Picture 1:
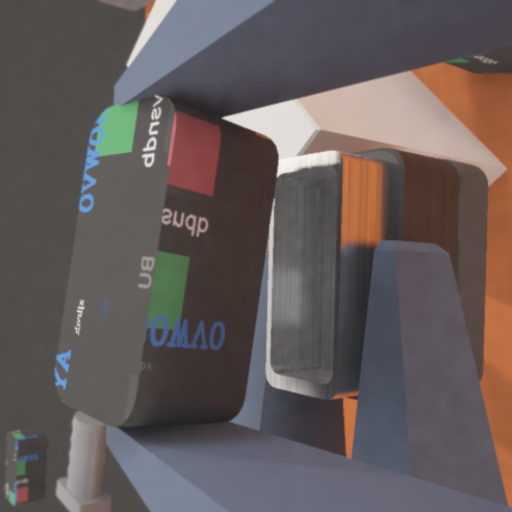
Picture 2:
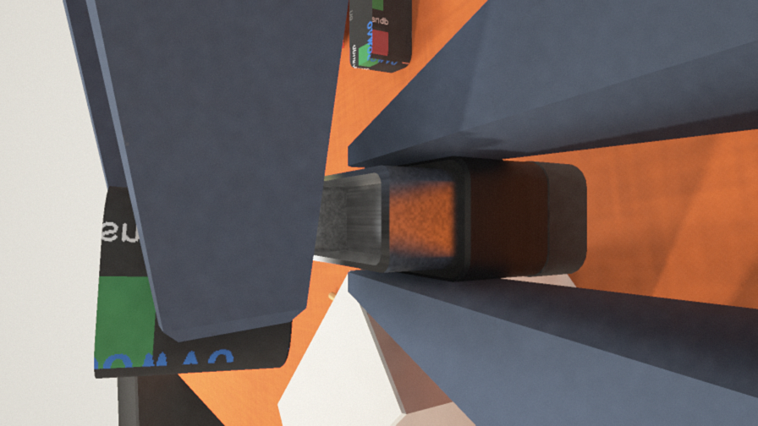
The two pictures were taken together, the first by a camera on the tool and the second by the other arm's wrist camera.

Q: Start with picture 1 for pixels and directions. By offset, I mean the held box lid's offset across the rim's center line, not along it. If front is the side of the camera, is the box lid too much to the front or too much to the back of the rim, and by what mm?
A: Too much to the back, 7 mm.

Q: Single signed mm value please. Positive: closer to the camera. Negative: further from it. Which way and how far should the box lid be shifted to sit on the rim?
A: 7

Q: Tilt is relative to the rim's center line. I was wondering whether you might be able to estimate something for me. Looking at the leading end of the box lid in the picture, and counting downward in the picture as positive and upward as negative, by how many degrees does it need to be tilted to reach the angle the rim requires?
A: -6°

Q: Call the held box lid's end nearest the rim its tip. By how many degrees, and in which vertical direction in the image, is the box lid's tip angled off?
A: 6° down

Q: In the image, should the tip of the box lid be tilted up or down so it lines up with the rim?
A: up

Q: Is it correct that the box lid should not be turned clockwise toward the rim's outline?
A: Yes

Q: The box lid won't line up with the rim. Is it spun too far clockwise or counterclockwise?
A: It's spun 3° too far clockwise.

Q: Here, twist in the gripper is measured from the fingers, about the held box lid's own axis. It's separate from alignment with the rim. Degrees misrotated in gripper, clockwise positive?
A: +3°

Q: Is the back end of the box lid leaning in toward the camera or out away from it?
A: toward

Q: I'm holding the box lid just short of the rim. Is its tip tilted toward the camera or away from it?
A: Away from the camera.

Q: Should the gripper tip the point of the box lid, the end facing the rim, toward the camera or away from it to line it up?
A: Toward the camera
